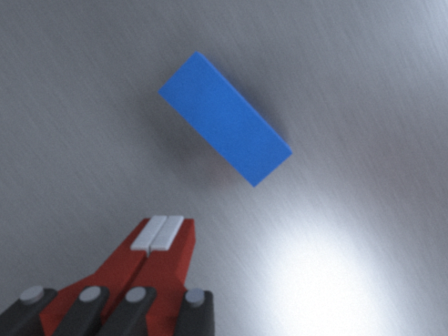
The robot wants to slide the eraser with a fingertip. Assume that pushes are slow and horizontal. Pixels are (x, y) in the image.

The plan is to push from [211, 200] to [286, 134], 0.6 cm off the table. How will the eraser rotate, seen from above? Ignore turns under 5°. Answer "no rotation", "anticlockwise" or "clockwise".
anticlockwise
